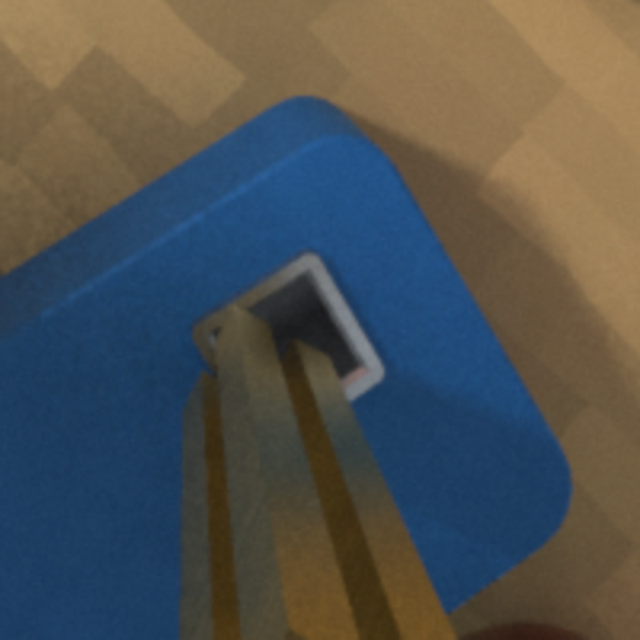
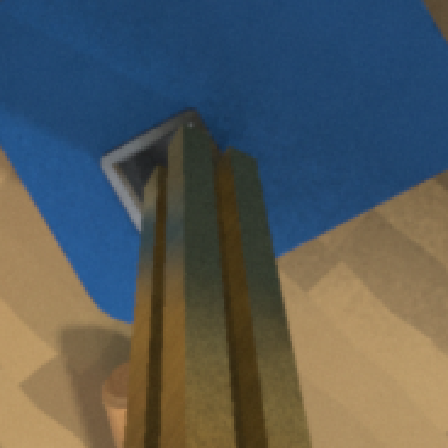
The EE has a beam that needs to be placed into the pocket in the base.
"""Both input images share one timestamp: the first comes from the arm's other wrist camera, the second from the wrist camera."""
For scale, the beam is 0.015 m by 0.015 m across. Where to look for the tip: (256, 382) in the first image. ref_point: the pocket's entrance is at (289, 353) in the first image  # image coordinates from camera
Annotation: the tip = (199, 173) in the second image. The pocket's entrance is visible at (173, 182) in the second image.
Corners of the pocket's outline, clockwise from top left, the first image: (214, 337), (307, 276), (362, 369), (270, 431)
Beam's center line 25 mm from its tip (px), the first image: (273, 465)
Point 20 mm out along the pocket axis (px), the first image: (317, 437)
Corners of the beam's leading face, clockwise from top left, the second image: (182, 122), (256, 158), (216, 222), (144, 187)
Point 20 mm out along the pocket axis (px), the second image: (165, 241)
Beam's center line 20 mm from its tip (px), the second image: (203, 251)
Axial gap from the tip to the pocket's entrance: 1.9 mm
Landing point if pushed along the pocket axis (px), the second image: (200, 168)
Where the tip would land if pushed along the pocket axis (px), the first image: (254, 375)

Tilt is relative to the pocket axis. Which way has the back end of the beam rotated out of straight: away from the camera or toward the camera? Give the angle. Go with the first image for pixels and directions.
Toward the camera, 9°

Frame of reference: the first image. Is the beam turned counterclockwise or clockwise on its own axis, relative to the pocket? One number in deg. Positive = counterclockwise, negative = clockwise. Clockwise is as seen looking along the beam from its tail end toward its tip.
31

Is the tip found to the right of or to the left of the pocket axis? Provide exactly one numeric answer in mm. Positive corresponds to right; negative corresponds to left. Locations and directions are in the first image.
-5.5

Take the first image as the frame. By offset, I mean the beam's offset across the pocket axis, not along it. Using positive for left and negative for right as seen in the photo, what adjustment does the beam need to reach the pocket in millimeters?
-5.5 mm

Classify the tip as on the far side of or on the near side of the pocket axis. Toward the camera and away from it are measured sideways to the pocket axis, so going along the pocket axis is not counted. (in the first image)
Far side

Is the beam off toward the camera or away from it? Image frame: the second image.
toward

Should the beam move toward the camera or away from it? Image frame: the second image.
away

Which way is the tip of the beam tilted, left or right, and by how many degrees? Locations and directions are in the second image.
Left, 4 degrees

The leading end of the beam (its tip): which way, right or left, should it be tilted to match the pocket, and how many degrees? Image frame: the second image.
Right, 4°
